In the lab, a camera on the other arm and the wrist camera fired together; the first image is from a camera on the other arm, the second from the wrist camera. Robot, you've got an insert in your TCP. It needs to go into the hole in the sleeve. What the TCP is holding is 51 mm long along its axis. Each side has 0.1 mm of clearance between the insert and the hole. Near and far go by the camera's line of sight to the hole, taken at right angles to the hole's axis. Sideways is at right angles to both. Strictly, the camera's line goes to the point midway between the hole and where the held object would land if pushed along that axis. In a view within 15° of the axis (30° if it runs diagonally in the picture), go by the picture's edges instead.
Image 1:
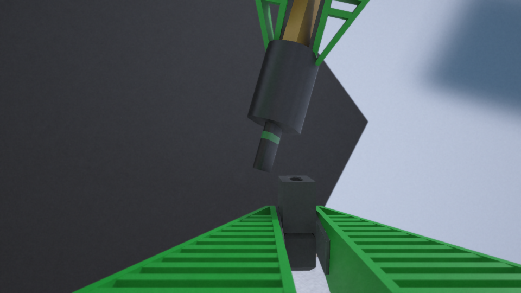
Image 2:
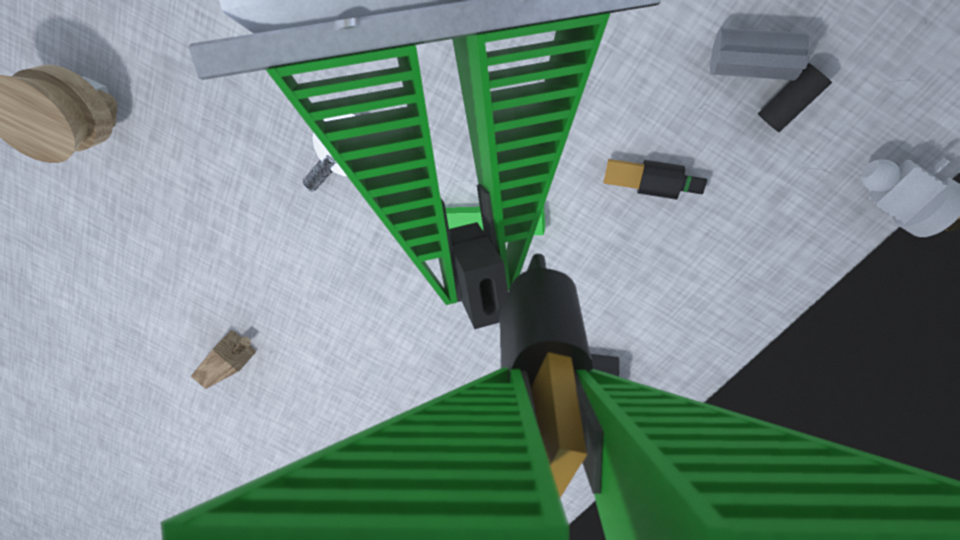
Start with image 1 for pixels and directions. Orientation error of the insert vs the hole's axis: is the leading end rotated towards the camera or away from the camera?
Towards
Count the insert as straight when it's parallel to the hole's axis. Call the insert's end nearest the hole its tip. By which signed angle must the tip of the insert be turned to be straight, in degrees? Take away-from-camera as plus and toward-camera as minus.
+6°
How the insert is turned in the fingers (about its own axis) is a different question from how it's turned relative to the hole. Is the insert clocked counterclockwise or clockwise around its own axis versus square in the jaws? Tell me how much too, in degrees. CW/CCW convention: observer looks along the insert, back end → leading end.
16° clockwise
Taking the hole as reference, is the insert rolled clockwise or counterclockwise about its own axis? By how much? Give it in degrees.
23° clockwise
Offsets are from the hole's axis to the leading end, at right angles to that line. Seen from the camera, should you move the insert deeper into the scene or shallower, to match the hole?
Deeper
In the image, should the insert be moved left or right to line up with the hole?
Right
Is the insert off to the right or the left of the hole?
It's off to the left.
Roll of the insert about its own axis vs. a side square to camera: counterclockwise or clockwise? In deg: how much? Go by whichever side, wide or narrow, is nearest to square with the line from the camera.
21° clockwise
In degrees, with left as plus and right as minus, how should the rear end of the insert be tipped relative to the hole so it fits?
+16°
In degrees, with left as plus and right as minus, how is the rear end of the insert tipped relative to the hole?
-16°
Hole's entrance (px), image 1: (295, 178)
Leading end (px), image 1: (261, 170)
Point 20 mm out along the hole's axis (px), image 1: (295, 108)
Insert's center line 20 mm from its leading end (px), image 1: (281, 98)
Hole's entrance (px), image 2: (488, 296)
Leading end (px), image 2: (533, 269)
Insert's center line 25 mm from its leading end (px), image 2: (542, 350)
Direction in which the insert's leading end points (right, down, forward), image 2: [0.01, -0.57, 0.82]
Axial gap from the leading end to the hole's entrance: 2.9 mm
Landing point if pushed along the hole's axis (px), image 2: (528, 263)
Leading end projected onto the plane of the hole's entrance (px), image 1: (261, 181)
